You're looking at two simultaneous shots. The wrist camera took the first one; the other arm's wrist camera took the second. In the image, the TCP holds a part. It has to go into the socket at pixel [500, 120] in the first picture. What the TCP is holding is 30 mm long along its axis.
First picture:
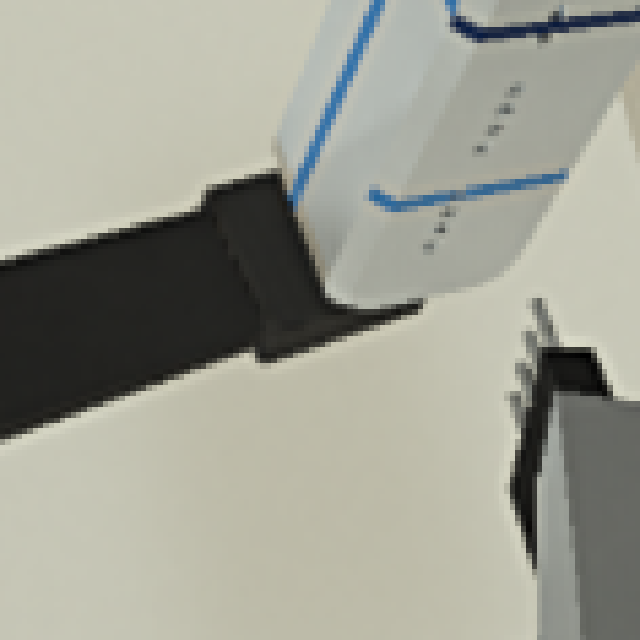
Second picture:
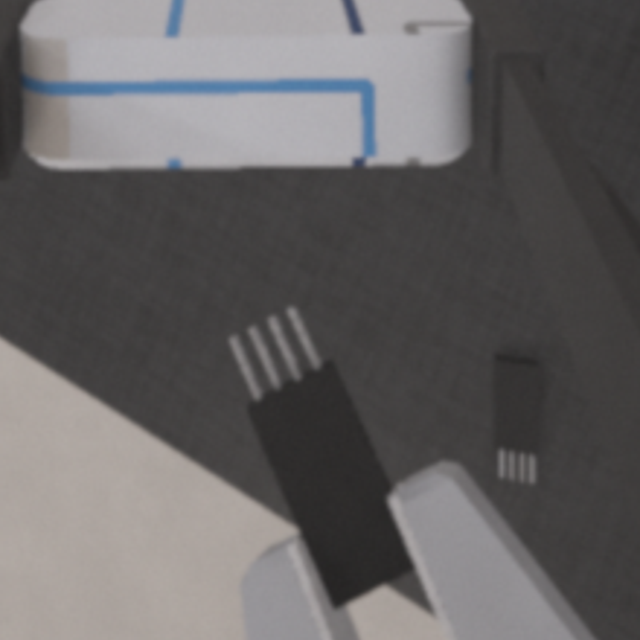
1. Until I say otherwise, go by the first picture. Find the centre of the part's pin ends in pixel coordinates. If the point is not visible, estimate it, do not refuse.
(525, 350)
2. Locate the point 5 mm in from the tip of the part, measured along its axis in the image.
(541, 395)
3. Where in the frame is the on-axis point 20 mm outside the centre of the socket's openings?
(608, 349)
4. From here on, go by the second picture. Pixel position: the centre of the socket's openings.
(260, 146)
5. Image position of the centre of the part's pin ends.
(262, 322)
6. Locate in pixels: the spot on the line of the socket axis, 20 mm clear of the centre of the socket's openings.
(262, 305)
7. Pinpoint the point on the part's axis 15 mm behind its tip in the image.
(319, 450)
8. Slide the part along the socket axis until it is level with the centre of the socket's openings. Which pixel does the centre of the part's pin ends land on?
(260, 167)
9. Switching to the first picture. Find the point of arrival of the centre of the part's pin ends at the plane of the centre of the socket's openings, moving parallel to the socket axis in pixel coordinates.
(428, 132)
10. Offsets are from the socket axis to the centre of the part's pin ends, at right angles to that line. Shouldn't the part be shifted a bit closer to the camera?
No
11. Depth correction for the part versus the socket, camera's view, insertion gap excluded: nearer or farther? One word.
farther
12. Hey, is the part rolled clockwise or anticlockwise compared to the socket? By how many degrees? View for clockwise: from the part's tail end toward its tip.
Clockwise, 1°
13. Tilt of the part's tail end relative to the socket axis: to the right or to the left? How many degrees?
Left, 2°
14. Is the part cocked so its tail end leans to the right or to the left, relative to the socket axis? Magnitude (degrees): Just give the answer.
Left, 2°
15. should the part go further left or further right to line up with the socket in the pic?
further right
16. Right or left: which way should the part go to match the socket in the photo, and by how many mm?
Right, 5 mm
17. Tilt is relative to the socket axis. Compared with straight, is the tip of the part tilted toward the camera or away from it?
The tip is tilted 31° away from the camera.
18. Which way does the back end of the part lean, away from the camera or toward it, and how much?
Toward the camera, 31 degrees.
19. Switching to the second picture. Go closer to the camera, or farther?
Farther.
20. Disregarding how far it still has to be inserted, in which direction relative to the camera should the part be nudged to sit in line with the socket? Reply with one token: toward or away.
away
